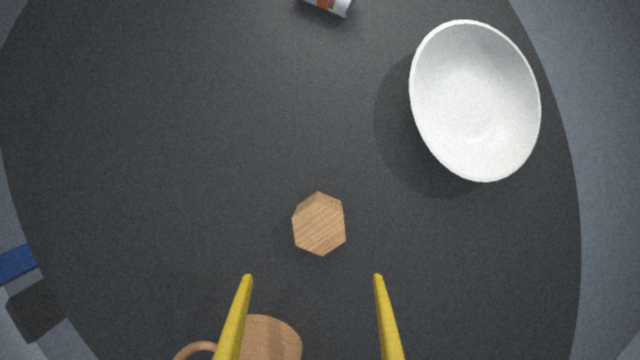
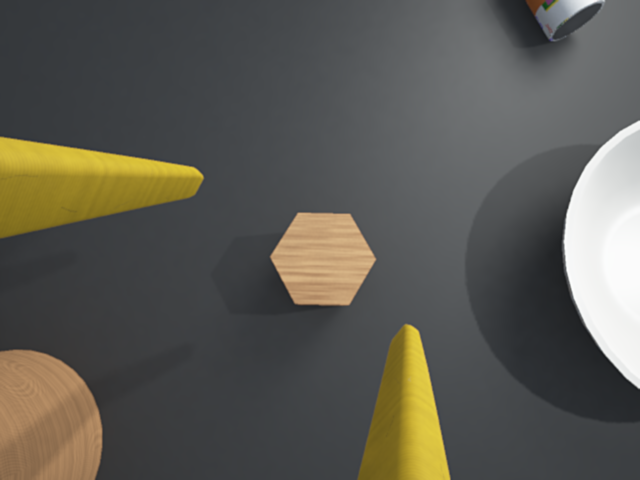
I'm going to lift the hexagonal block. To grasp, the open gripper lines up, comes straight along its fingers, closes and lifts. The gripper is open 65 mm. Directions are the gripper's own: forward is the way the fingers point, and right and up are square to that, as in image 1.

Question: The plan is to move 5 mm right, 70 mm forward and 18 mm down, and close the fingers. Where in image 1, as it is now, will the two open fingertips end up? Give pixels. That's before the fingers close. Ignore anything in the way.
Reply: (281, 218) and (364, 216)

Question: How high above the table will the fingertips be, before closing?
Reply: 17 mm

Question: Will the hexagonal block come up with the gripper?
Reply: Yes.

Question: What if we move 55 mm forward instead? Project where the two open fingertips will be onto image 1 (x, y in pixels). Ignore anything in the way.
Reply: (268, 213) and (362, 211)

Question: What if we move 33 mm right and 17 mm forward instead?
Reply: (314, 254) and (423, 249)

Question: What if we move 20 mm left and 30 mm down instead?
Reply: (233, 301) and (335, 305)

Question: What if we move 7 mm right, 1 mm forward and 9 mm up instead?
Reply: (260, 267) and (387, 265)

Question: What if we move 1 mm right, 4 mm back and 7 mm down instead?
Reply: (255, 290) and (374, 290)

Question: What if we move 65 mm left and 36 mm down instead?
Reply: (179, 298) and (264, 308)

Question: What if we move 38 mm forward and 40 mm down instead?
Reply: (273, 267) and (360, 266)

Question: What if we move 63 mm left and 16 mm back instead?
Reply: (149, 288) and (250, 302)
